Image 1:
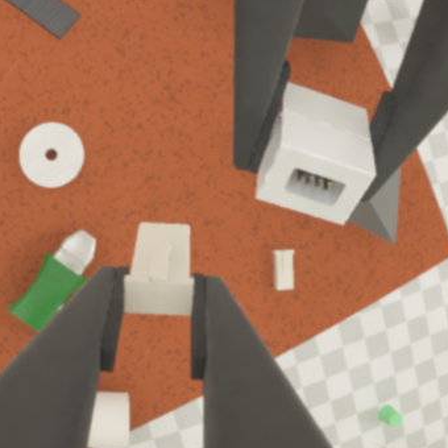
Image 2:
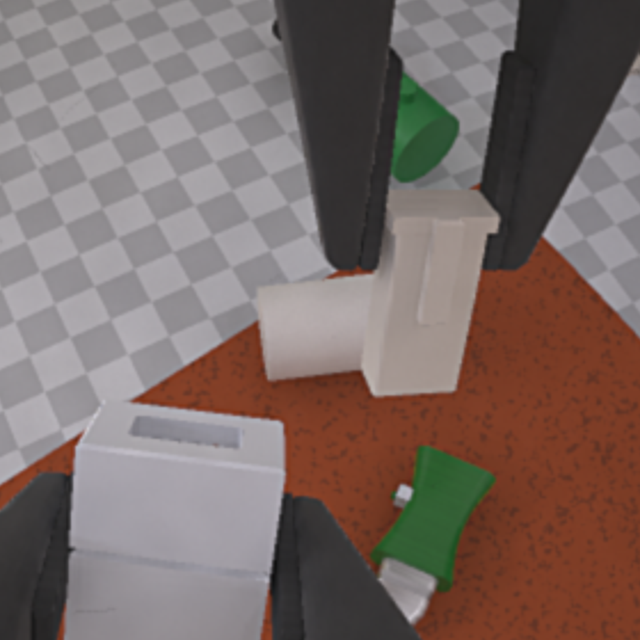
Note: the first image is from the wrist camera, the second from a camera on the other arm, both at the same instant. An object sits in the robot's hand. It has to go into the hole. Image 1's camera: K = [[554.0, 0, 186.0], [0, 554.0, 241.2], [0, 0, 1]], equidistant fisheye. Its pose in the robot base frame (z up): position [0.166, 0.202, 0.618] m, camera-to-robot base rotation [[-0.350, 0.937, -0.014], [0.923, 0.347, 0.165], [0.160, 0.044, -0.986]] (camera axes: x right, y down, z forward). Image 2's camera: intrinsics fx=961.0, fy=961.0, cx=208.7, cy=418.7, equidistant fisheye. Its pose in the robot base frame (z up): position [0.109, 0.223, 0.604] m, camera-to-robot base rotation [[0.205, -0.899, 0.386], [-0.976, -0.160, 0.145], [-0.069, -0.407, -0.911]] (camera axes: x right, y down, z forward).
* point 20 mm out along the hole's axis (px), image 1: [314, 264]
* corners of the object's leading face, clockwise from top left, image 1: [139, 221], [189, 224], [188, 250], [139, 247]
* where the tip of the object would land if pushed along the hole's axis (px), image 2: [404, 397]
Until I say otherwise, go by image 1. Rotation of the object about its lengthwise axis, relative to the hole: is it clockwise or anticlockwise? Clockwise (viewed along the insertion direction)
anticlockwise
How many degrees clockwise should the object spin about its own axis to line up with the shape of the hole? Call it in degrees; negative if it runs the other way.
13
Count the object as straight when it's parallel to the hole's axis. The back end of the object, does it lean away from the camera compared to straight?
No
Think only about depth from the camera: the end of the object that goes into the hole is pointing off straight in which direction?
Away from the camera
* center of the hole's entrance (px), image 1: [314, 187]
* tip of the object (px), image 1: [164, 236]
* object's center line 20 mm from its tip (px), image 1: [159, 284]
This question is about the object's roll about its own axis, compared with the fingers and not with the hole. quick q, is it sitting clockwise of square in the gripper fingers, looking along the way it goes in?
no
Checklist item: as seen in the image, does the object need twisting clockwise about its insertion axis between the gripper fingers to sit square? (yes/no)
Yes
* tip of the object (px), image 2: [407, 379]
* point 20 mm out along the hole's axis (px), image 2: [208, 235]
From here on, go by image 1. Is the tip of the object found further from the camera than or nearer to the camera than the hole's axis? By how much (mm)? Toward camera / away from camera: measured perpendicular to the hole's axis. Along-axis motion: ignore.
further, 18.3 mm
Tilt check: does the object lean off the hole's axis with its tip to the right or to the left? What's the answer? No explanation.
left
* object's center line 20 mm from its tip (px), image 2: [431, 239]
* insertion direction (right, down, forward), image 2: [-0.11, 0.95, 0.31]
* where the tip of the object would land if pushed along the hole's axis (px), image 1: [166, 228]
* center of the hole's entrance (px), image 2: [187, 431]
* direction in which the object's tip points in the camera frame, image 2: [-0.02, 0.78, 0.63]
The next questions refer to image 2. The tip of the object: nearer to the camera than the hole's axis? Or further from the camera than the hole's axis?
further
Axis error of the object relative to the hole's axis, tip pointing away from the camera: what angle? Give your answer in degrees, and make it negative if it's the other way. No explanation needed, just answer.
22
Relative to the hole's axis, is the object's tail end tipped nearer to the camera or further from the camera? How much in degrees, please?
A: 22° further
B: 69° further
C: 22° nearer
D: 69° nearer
C
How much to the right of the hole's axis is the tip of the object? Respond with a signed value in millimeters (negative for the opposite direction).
23.7
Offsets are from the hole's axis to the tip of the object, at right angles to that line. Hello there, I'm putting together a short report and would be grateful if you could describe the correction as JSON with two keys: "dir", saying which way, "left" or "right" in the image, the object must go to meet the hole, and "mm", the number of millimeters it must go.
{"dir": "left", "mm": 23.7}
